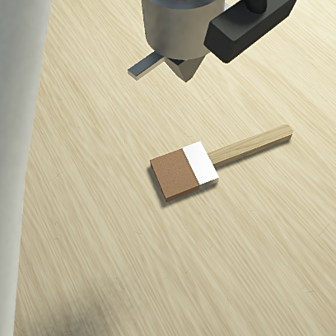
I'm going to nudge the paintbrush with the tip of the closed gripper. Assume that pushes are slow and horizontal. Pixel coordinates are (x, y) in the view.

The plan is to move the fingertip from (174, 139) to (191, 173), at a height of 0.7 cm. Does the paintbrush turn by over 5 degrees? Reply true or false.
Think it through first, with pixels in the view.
In the view, it goes mostly down.
The center of mass is at (209, 161).
The push's line passes left of the center of mass.
Pushing down, left of the center of mass, turns it counterclockwise.
Answer: true
